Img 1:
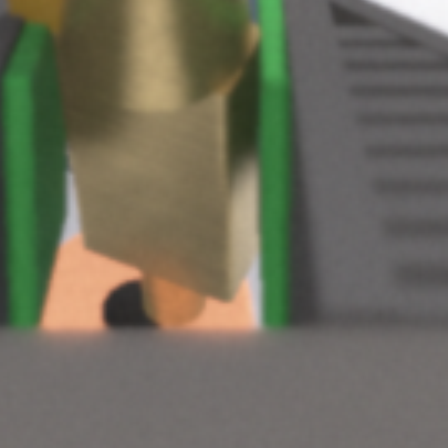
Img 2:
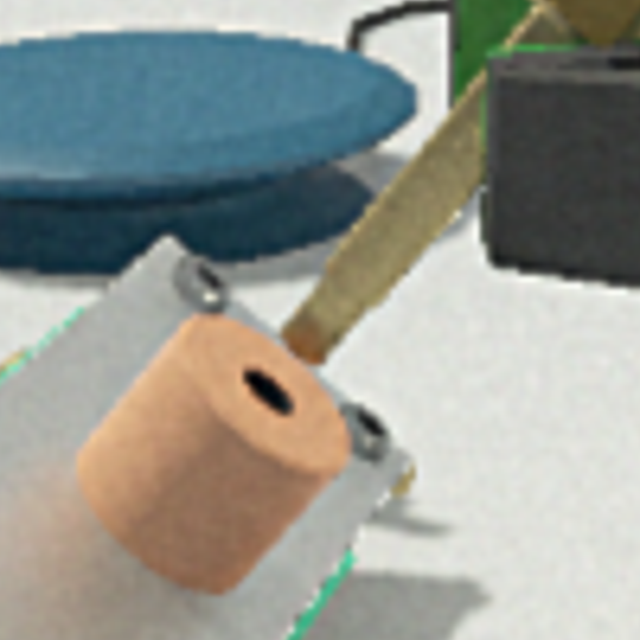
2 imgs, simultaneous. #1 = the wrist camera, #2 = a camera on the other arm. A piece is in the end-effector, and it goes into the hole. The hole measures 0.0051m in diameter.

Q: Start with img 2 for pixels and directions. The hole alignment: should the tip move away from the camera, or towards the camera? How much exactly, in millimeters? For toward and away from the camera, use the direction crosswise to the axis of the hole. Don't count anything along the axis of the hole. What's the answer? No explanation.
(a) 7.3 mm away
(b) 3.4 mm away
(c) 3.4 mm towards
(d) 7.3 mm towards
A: c
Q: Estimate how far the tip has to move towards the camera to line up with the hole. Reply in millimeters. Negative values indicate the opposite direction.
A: +3.4
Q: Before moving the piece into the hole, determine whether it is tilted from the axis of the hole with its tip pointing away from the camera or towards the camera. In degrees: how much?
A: Towards, 5 degrees
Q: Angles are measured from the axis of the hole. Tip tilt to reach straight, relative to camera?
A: 5° away from the camera.
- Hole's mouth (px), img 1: (135, 309)
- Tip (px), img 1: (175, 300)
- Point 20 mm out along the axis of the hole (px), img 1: (91, 157)
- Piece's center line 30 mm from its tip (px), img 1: (157, 56)
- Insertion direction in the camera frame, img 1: [0.10, 0.60, 0.79]
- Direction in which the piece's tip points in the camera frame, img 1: [0.01, 0.59, 0.81]
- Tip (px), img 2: (299, 349)
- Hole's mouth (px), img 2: (268, 391)
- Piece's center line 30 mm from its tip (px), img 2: (550, 48)
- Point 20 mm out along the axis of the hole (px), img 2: (429, 204)
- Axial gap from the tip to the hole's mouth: 2.9 mm
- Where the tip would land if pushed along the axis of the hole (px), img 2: (277, 374)
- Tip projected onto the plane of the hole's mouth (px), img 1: (180, 320)
